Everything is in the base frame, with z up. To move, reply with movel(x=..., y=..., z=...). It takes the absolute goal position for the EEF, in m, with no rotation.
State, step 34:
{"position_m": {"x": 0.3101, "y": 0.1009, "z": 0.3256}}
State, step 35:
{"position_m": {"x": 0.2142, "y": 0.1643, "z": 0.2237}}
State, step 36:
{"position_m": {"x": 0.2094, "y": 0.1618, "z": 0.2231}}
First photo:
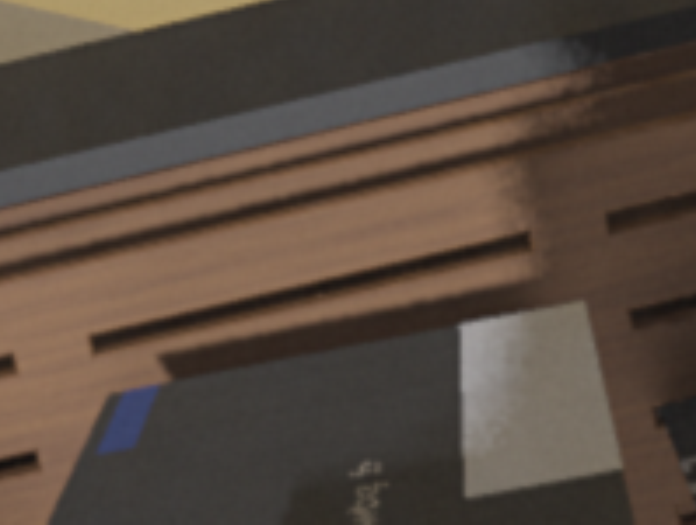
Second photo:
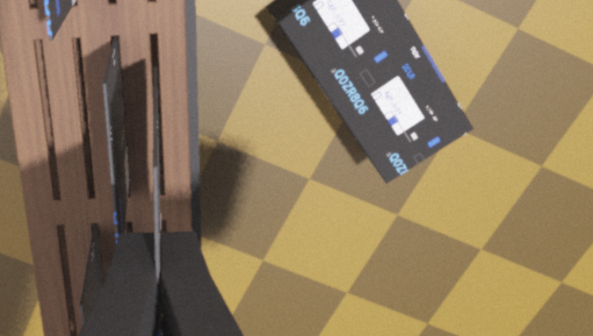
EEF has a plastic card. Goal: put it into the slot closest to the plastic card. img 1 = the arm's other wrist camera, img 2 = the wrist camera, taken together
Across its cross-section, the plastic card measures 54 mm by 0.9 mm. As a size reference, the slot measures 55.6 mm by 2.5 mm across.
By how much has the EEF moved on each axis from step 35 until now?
{"x": -0.0048, "y": -0.0025, "z": -0.0006}
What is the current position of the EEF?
{"x": 0.2094, "y": 0.1618, "z": 0.2231}
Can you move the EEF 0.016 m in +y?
movel(x=0.2094, y=0.1778, z=0.2231)
